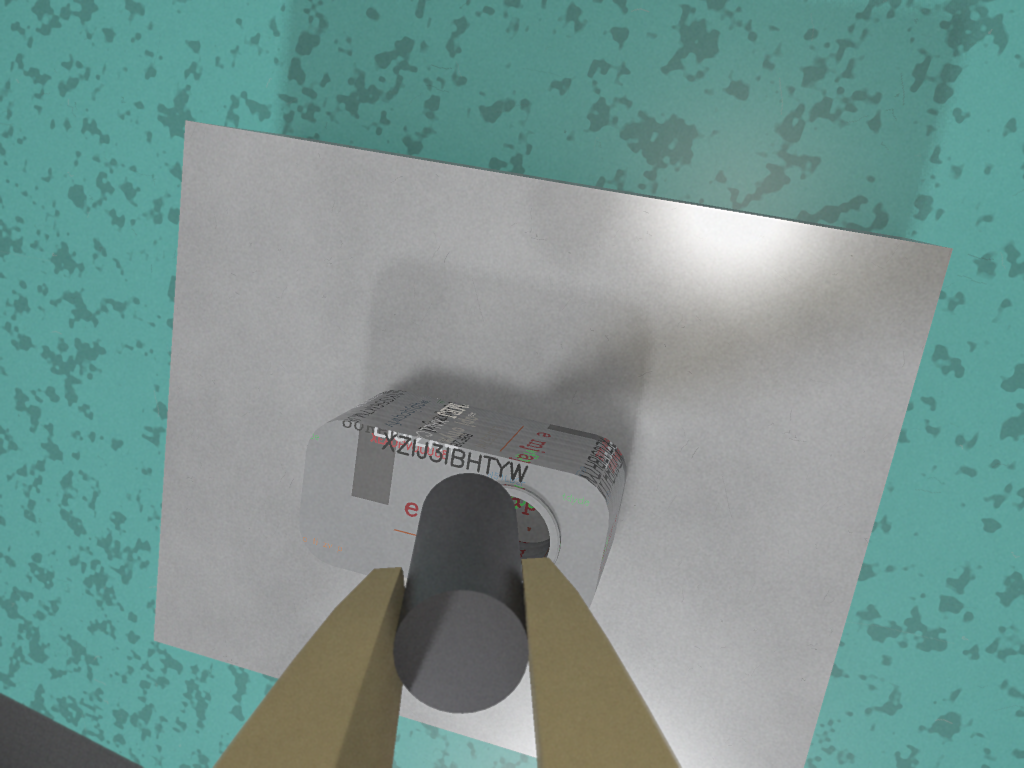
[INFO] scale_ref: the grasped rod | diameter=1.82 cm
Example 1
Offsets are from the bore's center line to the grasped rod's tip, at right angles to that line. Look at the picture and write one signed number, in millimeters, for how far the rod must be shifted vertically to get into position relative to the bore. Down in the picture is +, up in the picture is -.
+11 mm
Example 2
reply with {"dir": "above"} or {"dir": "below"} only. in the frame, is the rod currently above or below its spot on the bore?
{"dir": "above"}
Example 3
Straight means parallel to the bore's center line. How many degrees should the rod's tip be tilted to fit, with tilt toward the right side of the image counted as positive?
15.5°
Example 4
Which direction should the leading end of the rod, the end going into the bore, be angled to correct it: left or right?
right
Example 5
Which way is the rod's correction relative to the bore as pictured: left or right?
Right
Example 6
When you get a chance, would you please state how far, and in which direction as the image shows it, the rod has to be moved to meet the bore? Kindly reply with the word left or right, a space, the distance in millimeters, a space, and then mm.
right 3 mm
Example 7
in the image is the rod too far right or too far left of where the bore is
too far left
